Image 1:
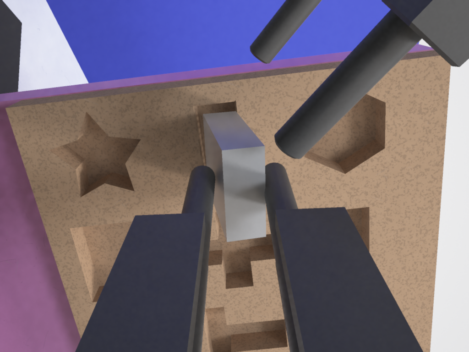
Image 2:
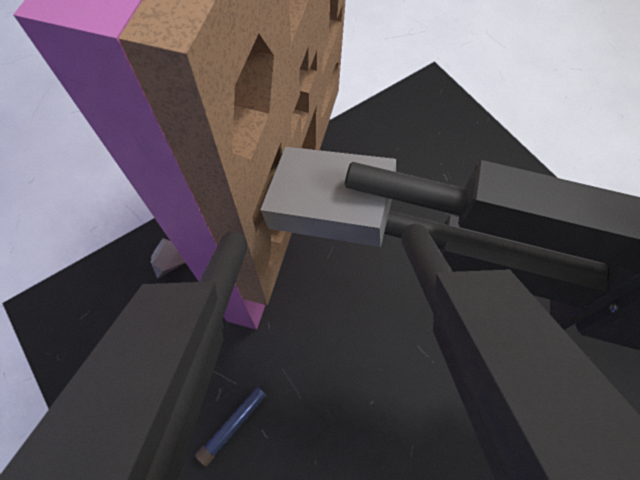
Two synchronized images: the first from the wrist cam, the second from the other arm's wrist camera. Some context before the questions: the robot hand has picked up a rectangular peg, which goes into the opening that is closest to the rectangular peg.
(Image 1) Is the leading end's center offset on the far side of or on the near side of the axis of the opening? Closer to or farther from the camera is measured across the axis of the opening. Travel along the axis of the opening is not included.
Far side
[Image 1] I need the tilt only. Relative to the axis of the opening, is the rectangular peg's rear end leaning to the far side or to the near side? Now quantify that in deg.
1.2° to the near side
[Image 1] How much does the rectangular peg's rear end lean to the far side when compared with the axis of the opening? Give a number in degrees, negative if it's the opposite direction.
-1.2
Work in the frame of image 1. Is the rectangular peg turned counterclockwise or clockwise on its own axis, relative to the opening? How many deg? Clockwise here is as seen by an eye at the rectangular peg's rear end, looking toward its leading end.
4.4° clockwise
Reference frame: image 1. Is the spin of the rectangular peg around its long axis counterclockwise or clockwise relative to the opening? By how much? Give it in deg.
4.4° clockwise
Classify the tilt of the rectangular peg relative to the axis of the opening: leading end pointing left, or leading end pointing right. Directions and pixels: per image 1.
Left
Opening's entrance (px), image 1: [220, 144]
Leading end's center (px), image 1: [221, 150]
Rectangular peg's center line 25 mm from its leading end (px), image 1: [231, 169]
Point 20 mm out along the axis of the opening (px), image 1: [218, 159]
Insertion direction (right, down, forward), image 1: [-0.01, -0.38, 0.92]
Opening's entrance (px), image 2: [269, 189]
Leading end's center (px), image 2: [277, 187]
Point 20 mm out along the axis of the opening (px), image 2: [310, 199]
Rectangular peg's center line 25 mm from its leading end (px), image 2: [329, 194]
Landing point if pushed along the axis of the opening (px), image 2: [270, 185]
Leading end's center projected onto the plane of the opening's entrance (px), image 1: [221, 148]
